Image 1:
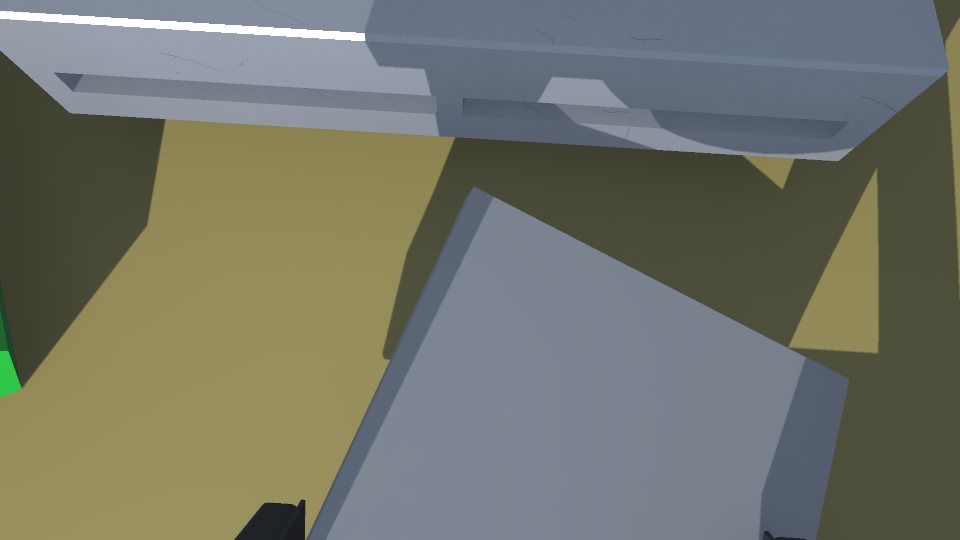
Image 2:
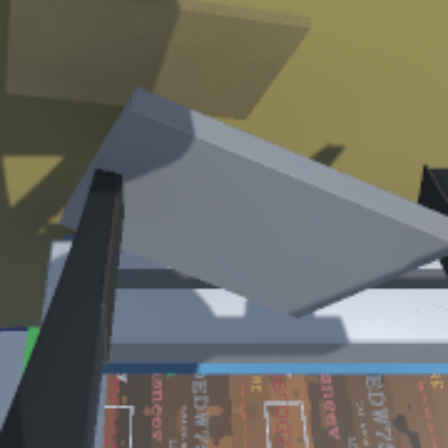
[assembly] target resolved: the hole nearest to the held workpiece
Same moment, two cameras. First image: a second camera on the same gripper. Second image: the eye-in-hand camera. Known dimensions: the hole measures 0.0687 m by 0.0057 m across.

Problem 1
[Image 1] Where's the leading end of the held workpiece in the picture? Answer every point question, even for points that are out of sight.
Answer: (662, 289)

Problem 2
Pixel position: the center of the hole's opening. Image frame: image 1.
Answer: (651, 118)

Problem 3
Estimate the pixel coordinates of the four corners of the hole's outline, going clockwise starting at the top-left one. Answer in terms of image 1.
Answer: (463, 97), (850, 121), (831, 139), (463, 116)

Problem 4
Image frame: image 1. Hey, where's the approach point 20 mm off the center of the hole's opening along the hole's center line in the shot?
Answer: (655, 219)

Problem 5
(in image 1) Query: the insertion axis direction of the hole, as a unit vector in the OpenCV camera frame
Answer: [0.06, -0.95, 0.32]

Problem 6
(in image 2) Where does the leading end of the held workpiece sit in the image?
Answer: (181, 262)

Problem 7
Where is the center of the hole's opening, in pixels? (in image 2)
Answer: (178, 278)

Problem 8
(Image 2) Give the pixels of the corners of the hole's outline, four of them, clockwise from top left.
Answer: (68, 268), (288, 268), (290, 289), (66, 289)

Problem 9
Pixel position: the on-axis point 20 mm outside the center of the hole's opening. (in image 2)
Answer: (178, 260)

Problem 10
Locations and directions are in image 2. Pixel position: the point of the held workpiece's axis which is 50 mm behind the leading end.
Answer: (264, 197)

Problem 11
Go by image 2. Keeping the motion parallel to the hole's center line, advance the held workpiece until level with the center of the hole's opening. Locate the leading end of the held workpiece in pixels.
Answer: (180, 293)

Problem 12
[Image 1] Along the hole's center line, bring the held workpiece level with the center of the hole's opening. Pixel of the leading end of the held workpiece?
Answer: (654, 105)

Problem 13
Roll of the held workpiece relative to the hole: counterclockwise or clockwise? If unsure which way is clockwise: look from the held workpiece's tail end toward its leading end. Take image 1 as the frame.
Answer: clockwise

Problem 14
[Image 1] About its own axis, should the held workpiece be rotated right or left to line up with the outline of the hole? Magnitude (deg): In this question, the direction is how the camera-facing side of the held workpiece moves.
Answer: left, 15 deg

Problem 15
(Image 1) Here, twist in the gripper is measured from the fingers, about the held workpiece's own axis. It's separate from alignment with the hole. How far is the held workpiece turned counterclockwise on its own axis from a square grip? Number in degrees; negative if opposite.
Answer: -15

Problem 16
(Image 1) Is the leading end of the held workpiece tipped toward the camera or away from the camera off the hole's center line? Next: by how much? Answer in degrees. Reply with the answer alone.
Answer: away, 6 deg

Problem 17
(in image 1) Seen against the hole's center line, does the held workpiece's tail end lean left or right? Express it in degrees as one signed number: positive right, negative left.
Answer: -18

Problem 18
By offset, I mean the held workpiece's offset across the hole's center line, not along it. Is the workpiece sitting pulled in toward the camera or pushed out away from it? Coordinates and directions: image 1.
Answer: Pulled in toward the camera, 4.0 mm.

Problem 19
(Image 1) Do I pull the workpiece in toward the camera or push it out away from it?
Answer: Push it out away from the camera, 4.0 mm.

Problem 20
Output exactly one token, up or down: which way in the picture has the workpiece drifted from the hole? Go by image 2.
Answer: down
